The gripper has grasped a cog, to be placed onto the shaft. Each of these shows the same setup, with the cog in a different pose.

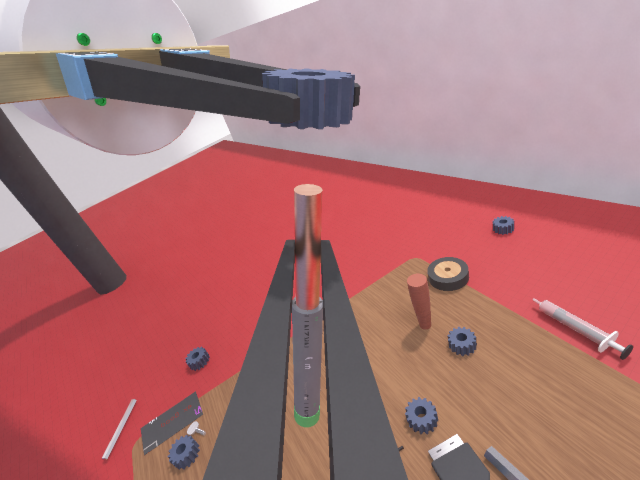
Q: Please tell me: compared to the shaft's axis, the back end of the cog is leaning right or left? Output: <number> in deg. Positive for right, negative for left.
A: 0

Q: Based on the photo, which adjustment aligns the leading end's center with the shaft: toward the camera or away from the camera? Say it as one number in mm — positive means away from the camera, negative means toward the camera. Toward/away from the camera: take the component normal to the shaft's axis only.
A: 0.0

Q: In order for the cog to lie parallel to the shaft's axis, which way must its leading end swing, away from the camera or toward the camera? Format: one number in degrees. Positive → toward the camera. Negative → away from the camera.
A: 0
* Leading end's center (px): (308, 118)
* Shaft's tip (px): (308, 189)

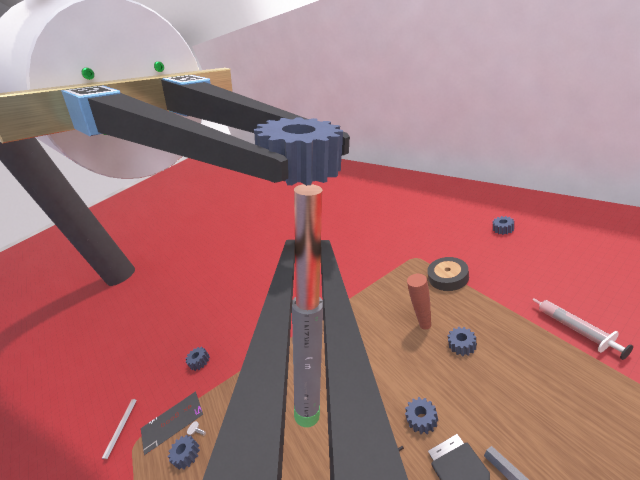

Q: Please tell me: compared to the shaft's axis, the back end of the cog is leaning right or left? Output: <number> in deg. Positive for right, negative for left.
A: 0

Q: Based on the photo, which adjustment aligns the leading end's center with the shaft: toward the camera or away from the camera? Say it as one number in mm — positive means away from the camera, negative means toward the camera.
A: 3.4

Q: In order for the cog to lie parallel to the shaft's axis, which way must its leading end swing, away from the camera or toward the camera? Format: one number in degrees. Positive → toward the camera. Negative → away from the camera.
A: 2
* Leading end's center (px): (299, 168)
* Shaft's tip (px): (308, 189)

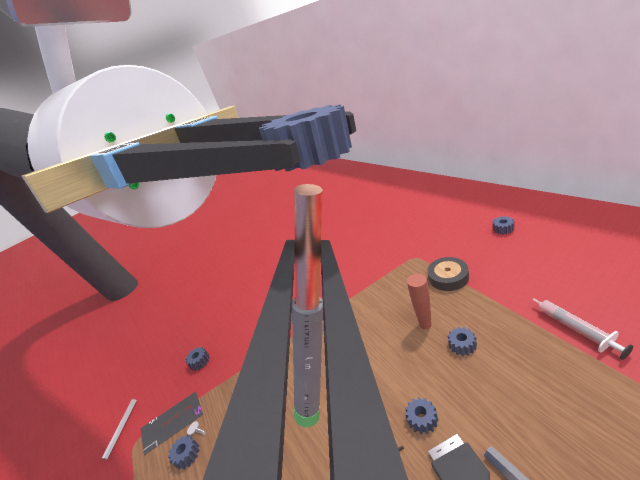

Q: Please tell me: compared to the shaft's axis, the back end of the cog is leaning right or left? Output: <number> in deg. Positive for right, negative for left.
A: -15

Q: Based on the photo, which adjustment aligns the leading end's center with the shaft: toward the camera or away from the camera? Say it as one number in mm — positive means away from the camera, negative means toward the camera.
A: 0.9

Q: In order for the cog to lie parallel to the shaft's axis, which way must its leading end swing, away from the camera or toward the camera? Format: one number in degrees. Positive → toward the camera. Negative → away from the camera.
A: -4
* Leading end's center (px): (311, 156)
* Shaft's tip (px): (308, 189)

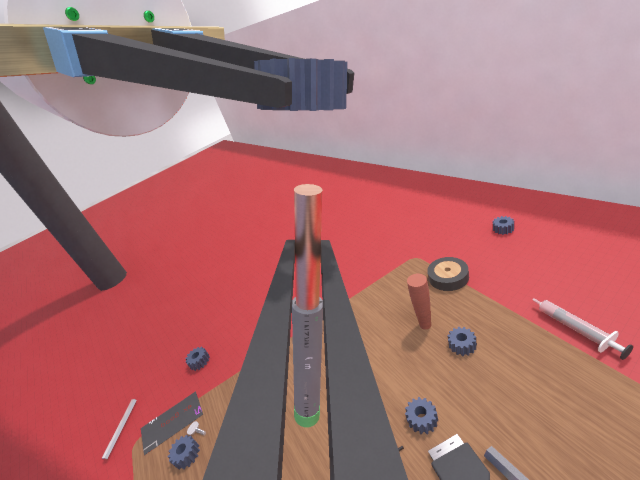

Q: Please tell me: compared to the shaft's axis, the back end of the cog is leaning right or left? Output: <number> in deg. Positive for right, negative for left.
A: -1

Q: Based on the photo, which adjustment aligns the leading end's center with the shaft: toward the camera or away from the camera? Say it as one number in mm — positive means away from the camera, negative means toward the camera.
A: 0.4

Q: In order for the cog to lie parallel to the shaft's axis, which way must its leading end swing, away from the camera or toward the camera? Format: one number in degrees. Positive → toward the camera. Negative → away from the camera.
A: -8
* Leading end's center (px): (301, 108)
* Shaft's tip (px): (308, 189)

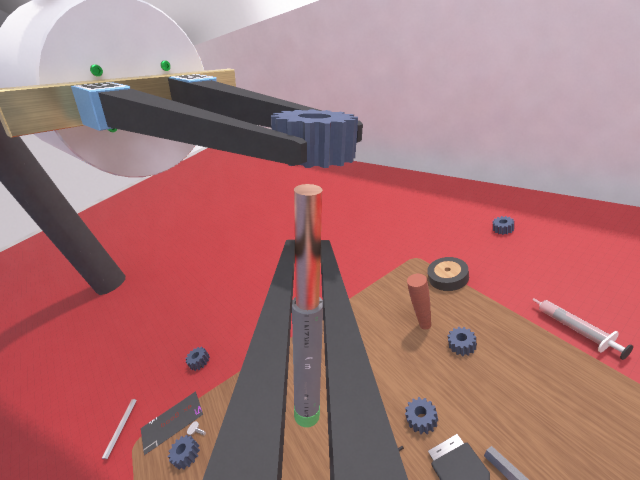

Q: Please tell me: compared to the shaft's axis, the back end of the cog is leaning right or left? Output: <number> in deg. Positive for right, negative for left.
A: 0

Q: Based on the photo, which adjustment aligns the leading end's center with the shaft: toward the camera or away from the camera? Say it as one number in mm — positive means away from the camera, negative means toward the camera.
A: 0.3

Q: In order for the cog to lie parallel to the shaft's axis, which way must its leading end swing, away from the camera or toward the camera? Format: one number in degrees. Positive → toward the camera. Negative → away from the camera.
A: -3
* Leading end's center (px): (313, 156)
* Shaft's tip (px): (308, 189)

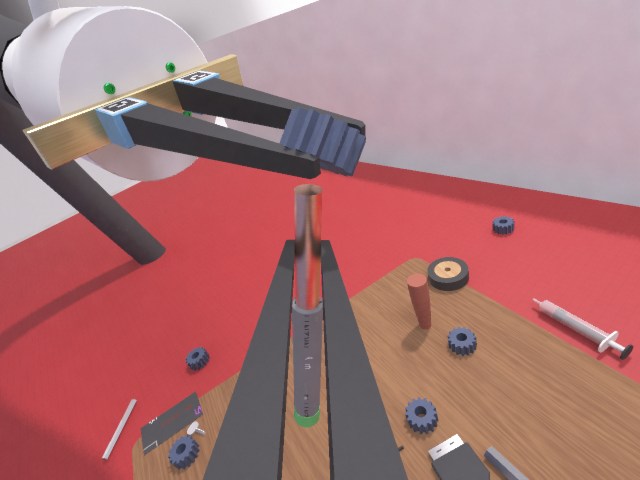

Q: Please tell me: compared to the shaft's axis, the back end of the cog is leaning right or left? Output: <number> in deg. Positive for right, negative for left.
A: 20

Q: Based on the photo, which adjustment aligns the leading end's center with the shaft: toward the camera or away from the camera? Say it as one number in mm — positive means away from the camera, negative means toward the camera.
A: -2.9

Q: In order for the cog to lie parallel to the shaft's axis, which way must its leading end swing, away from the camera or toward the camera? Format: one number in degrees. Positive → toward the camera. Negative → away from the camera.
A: -26
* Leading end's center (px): (315, 161)
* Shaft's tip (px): (308, 189)
